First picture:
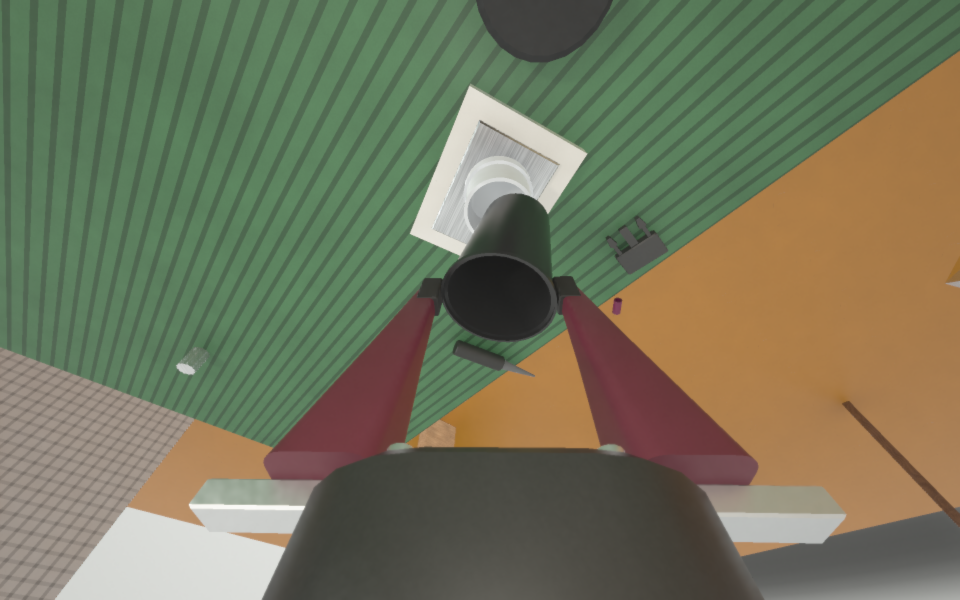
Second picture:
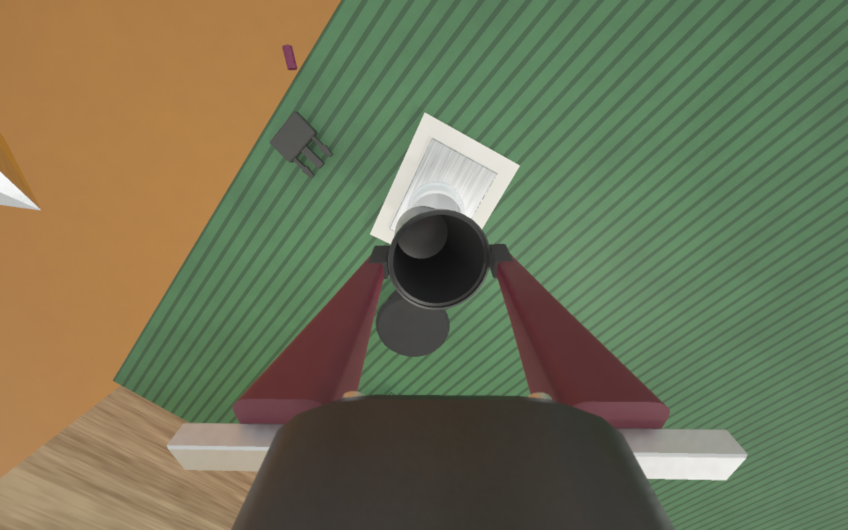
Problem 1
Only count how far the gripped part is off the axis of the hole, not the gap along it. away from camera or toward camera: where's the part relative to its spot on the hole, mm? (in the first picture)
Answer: toward camera, 2 mm
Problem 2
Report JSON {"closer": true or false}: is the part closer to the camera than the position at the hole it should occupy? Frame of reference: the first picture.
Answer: {"closer": true}
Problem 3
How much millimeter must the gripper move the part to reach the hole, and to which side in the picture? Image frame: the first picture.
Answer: 9 mm to the left
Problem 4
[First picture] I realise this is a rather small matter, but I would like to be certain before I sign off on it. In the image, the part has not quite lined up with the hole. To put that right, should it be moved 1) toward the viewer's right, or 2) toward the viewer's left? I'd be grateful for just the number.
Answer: 2
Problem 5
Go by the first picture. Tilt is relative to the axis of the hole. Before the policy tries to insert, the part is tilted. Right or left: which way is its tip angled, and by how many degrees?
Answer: Right, 10 degrees
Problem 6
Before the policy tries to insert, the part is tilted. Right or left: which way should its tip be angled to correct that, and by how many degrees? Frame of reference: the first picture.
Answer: Left, 10 degrees
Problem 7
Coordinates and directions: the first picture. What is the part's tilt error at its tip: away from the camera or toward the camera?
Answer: The tip is off by 3° toward the camera.
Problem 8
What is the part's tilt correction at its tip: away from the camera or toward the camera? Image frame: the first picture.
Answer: The tip needs 3° away from the camera.
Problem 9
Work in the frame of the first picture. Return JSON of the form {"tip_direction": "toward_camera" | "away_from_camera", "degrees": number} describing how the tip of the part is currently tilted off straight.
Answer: {"tip_direction": "toward_camera", "degrees": 3}
